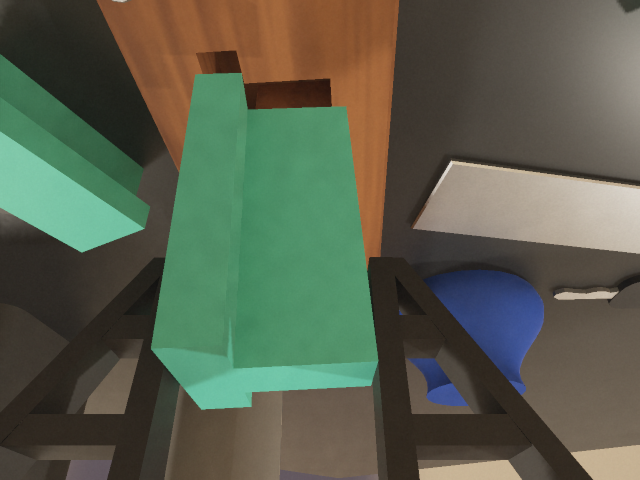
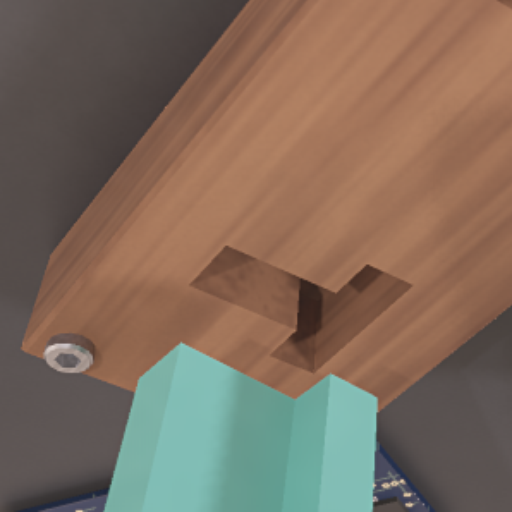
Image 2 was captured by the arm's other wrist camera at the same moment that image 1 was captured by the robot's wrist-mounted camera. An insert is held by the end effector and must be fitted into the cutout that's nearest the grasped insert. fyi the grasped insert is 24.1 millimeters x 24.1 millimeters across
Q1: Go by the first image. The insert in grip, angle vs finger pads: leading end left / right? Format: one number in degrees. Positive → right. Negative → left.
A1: -3
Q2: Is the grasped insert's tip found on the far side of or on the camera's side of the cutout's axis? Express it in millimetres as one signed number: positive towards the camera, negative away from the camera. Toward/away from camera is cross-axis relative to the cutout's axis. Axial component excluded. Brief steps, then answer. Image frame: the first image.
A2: The first image: leading end at (278, 129), cutout at (271, 102)
The second image: leading end at (241, 401), cutout at (286, 299)
Let g be the gap along the axis, d the offset away from the first image's camera, and s the offset to the right in the first image
s ≈ 1.6 mm
In the first image it looks 4.6 mm out along the axis: 0.64 g + 0.77 d - 0.01 s = 4.6
In the second image it looks 12.4 mm out along the axis: 0.8 g - 0.45 d - 0.39 s = 12.4
Solving: g = 13.4 mm, d = -5.1 mm
Answer: 5.1
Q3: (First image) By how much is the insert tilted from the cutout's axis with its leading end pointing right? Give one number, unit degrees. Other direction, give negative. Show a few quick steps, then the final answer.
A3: Leading end at (278, 129)
30 mm back along its center line: (278, 275)
If it were straight, that would be at (267, 275)
The difference has a component of 10.1 px right
At about 7.02 px/mm, that's 10.1 / 7.02 = 1.4 mm
Its rear end leans asin(1.4 / 30) = 3° that way, so its leading end points left
Answer: -3
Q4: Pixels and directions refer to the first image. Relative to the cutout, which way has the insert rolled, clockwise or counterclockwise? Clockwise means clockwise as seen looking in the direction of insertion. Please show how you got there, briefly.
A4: Across its leading end, its midline runs from (210, 132) to (345, 127)
Matched to the cutout, that would run from (211, 135) to (345, 123)
So it's rolled about 4° clockwise
Answer: clockwise
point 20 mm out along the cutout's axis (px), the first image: (265, 175)
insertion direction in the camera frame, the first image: [0.00, -0.83, 0.56]
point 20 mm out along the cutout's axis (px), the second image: (274, 441)
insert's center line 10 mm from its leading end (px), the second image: (228, 478)
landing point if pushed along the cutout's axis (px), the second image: (252, 310)
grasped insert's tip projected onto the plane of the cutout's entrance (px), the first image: (281, 82)
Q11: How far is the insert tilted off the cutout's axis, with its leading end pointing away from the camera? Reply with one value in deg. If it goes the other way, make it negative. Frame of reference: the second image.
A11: 1
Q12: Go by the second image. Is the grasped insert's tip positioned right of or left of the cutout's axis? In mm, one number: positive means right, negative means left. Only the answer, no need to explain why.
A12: -4.5
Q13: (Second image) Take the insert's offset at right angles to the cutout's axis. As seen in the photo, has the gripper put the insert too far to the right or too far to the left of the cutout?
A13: It has put it too far to the left.
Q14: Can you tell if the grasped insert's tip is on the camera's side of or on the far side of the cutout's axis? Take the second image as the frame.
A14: far side
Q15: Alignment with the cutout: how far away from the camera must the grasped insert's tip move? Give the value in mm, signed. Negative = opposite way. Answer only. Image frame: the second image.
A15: -2.9
